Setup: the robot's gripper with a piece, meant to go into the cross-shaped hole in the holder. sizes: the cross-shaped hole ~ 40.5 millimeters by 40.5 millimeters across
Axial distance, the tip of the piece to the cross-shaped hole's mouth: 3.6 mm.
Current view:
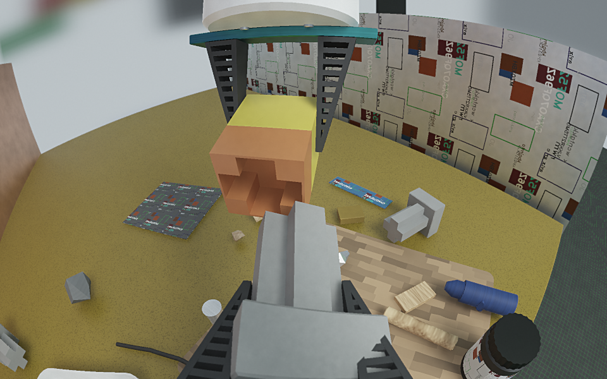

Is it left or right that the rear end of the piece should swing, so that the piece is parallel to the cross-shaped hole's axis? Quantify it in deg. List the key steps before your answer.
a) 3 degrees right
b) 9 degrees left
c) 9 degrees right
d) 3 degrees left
Tip at (297, 227)
50 mm back along its center line: (296, 320)
If it were straight, that would be at (276, 320)
The difference has a component of 17.8 px right
At about 2.36 px/mm, that's 17.8 / 2.36 = 7.5 mm
Its rear end leans asin(7.5 / 50) = 9° that way, so its tip points left
Final answer: b
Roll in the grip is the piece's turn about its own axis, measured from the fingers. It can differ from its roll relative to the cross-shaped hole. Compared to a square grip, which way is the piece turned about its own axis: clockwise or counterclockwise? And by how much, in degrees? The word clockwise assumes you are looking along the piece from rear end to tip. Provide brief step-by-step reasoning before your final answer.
Across its tip, its midline runs from (262, 219) to (330, 234)
Square in the fingers, that would run from (261, 227) to (333, 227)
So it's rolled about 20° clockwise
Final answer: clockwise, 20 degrees
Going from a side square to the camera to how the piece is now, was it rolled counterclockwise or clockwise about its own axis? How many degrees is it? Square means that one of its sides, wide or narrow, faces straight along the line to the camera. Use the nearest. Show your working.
Across its tip, its midline runs from (262, 219) to (330, 234)
Square to the camera, that would run from (261, 227) to (333, 227)
So it's rolled about 19° clockwise
Final answer: clockwise, 19 degrees
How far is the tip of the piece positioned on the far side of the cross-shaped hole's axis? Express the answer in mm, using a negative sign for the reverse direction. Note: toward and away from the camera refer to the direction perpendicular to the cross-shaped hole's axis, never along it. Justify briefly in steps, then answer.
Tip at (297, 227), cross-shaped hole at (260, 190)
Gap along the axis ≈ 3.6 mm
Pushed straight in, it lands at (298, 222)
Its miss has a component of 19.8 px away from the camera
Scale that way ≈ 1.2 px/mm
Offset = 19.8 / 1.2 = 16.5 mm
Final answer: 16.5
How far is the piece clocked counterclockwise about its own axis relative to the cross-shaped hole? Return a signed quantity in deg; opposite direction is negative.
-21
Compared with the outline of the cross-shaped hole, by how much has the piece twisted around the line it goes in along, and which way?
Clockwise, 21°.
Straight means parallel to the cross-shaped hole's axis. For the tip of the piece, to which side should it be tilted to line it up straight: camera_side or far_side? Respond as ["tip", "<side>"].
["tip", "camera_side"]
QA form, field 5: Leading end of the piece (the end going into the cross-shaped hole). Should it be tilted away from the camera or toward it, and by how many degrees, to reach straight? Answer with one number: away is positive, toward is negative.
-6°
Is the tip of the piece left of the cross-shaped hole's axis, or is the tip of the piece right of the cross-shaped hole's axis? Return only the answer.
right
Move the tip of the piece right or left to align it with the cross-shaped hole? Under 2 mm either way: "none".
left
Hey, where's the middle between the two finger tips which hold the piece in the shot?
(296, 287)
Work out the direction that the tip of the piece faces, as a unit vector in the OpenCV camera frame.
[0.00, -0.68, 0.73]
